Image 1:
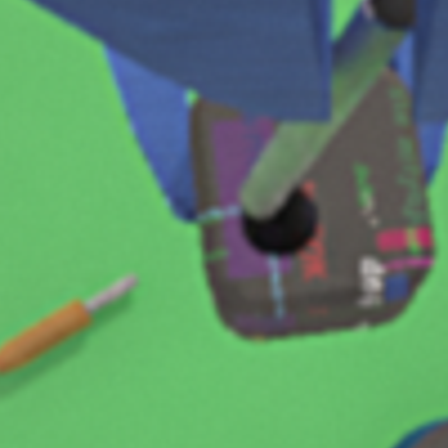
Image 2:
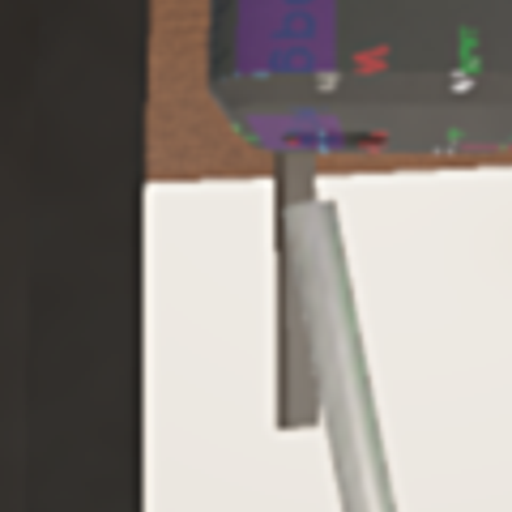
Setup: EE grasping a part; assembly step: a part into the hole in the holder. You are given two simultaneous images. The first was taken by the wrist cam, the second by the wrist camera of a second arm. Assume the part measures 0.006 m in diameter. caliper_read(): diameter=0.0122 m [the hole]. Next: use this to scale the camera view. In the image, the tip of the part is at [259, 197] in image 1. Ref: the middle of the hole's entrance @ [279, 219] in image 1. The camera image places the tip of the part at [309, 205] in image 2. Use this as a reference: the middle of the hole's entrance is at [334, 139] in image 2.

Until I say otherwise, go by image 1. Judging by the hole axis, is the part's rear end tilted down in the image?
No
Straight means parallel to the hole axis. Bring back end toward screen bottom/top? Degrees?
Toward screen bottom, 2°
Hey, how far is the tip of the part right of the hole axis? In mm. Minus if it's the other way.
-2.9
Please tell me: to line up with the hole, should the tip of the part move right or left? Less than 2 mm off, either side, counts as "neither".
Right
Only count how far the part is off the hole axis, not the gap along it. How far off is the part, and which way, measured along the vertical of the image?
1.5 mm toward the top
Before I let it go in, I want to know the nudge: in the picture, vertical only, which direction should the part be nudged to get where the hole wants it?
Down
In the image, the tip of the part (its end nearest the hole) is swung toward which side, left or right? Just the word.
left
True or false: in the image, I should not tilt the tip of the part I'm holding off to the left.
True
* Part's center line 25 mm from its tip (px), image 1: [295, 145]
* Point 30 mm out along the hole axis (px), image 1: [280, 167]
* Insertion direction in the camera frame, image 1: [-0.10, 0.26, 0.96]
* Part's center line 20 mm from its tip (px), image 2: [343, 381]
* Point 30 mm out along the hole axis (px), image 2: [333, 404]
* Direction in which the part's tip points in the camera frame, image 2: [-0.19, -0.95, 0.23]
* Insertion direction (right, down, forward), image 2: [0.00, -0.97, 0.23]
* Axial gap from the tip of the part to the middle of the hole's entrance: 7.7 mm
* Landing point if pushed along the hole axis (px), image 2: [310, 136]
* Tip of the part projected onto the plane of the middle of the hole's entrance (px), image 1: [260, 209]
